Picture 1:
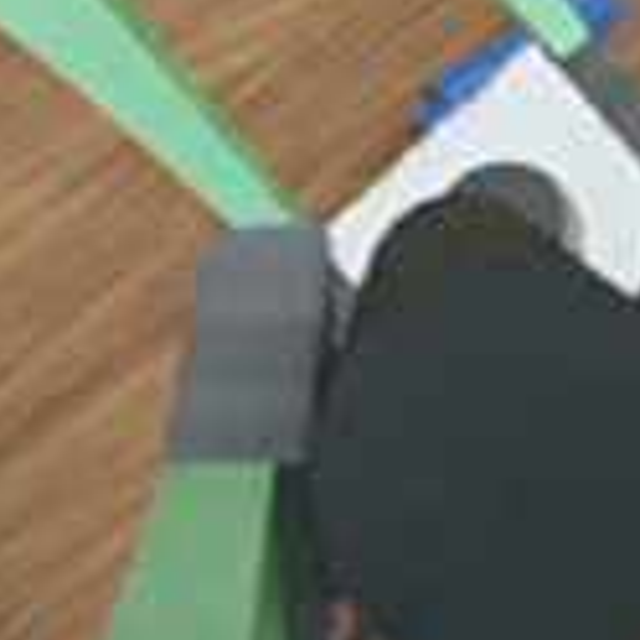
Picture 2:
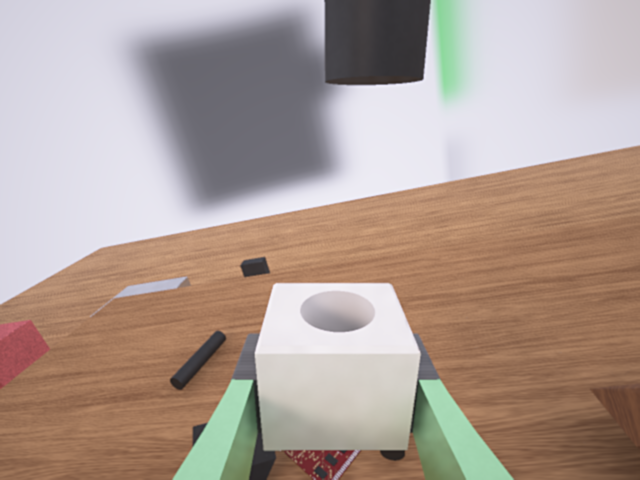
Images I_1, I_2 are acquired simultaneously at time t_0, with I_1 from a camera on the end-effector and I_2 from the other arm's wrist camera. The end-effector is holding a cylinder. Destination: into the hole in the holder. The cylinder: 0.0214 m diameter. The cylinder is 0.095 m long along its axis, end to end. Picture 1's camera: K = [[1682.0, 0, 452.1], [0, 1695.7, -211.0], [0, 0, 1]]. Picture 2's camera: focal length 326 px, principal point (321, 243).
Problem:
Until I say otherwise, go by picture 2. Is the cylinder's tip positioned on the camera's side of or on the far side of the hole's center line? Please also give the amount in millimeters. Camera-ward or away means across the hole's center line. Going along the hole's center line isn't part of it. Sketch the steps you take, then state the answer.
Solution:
Tip at (373, 81), hole at (337, 309)
Gap along the axis ≈ 61.5 mm
Pushed straight in, it lands at (360, 317)
Its miss has a component of 7.2 px towards the camera
Scale that way ≈ 1.9 px/mm
Offset = 7.2 / 1.9 = 3.8 mm
So: camera's side, 3.8 mm
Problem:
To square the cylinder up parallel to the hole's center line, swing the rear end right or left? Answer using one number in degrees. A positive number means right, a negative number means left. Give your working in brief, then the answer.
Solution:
Tip at (373, 81)
10 mm back along its center line: (375, 28)
If it were straight, that would be at (376, 28)
The difference has a component of 0.6 px left
At about 4.83 px/mm, that's 0.6 / 4.83 = 0.1 mm
Its rear end leans asin(0.1 / 10) = 1° that way, so its tip points right
So: +1
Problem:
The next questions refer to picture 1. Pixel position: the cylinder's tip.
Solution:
(461, 295)
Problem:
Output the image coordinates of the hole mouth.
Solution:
(506, 241)
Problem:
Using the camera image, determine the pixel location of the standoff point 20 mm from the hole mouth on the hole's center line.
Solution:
(514, 253)
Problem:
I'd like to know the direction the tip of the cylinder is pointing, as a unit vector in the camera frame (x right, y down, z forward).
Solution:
[-0.03, 0.20, 0.98]
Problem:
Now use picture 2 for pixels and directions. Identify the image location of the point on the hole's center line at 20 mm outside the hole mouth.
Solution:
(338, 248)
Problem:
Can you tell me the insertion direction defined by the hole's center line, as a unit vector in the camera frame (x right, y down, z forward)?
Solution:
[0.00, 0.93, 0.37]
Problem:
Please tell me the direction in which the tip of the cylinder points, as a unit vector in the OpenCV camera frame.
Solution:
[0.01, 0.93, 0.37]
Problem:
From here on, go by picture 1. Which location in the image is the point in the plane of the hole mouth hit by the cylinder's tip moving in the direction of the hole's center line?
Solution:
(451, 249)
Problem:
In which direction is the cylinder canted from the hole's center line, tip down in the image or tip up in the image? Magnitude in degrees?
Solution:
down, 1 deg
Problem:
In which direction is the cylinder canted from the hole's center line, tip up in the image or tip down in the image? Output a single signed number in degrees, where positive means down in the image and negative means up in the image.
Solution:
+1
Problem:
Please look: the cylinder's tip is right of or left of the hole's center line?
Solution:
left
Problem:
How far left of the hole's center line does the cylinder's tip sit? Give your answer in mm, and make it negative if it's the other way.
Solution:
+7.9
